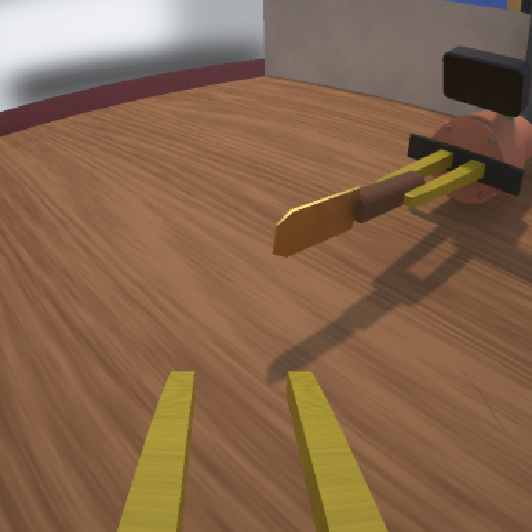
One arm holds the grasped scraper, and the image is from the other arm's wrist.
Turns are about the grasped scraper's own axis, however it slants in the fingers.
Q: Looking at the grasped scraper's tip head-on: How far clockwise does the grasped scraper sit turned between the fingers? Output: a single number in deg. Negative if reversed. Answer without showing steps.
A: +6
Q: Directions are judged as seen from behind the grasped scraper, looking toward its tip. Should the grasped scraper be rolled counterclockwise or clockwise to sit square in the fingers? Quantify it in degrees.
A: 6° clockwise
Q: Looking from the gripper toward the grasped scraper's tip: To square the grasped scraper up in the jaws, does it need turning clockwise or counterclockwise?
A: Clockwise
